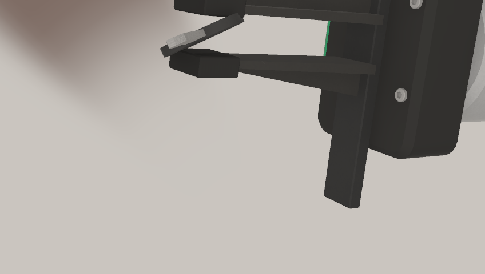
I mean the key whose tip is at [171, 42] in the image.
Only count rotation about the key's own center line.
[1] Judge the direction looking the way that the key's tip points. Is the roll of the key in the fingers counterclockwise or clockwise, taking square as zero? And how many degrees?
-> Clockwise, 31°

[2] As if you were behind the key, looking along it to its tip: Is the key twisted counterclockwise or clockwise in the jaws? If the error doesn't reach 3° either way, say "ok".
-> Clockwise
